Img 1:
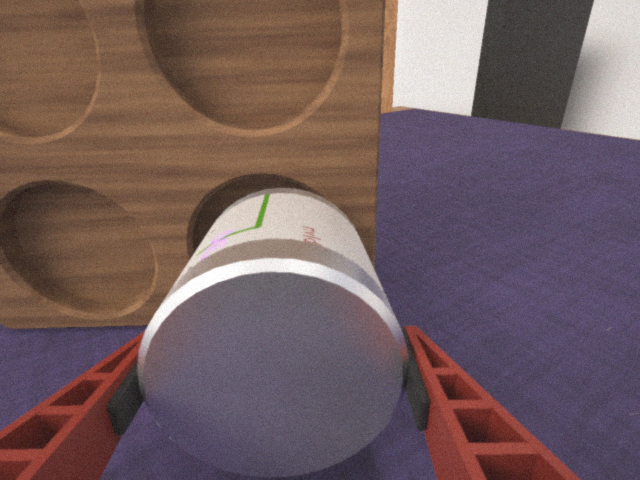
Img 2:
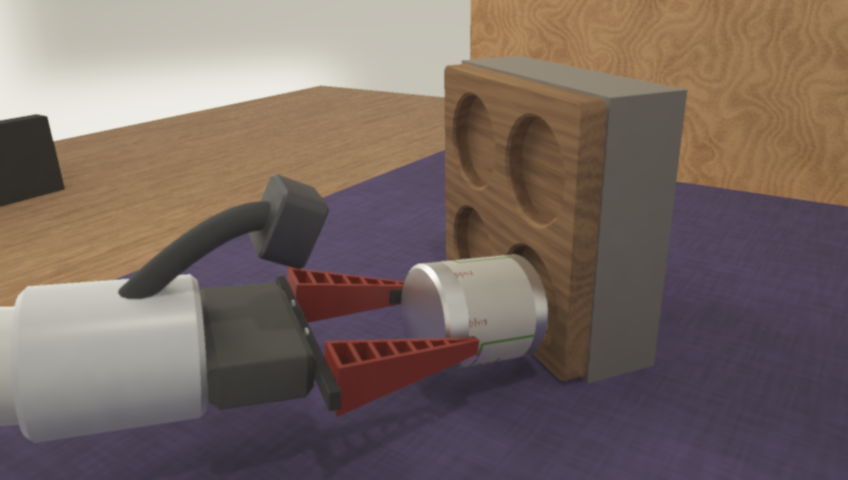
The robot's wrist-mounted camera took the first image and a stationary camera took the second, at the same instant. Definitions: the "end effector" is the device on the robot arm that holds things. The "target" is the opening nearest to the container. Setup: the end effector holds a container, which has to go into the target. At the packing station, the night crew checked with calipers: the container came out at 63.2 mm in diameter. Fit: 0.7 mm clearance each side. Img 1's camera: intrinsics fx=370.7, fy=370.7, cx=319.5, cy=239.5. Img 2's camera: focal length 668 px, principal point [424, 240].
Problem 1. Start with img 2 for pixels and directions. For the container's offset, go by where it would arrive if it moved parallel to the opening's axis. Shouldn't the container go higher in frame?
Yes
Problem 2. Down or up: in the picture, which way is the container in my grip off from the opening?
down
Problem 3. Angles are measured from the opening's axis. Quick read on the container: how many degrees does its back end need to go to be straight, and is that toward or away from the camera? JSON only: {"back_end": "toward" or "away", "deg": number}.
{"back_end": "away", "deg": 6}
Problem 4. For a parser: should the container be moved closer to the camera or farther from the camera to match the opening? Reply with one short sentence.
It should be moved farther from the camera.
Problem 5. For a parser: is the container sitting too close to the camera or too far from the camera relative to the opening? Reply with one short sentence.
It is too close to the camera.
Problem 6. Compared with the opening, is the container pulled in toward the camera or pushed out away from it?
Pulled in
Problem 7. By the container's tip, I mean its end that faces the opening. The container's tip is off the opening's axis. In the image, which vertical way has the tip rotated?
Down
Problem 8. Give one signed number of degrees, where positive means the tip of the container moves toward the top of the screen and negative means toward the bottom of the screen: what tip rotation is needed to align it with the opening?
4
